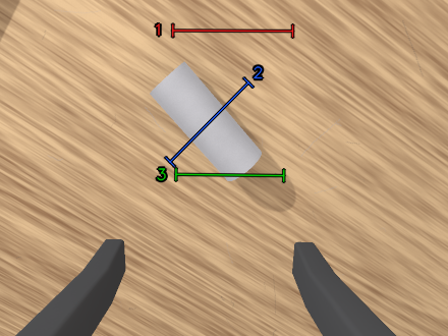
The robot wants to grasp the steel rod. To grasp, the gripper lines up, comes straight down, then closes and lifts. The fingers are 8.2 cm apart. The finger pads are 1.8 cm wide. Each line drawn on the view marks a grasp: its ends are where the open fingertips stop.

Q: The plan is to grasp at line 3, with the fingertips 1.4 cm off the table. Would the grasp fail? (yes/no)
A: yes
